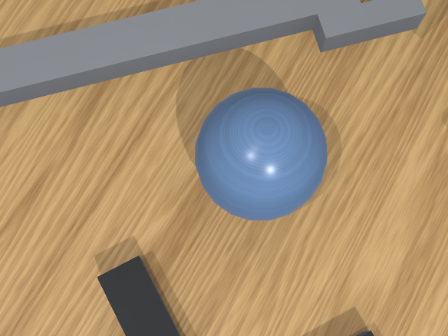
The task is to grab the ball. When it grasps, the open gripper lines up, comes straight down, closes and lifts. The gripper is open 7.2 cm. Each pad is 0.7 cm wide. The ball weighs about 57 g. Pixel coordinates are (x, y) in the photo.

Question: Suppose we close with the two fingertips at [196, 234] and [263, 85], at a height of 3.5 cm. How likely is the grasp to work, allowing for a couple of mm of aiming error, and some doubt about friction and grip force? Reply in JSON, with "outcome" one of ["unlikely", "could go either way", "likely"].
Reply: {"outcome": "could go either way"}
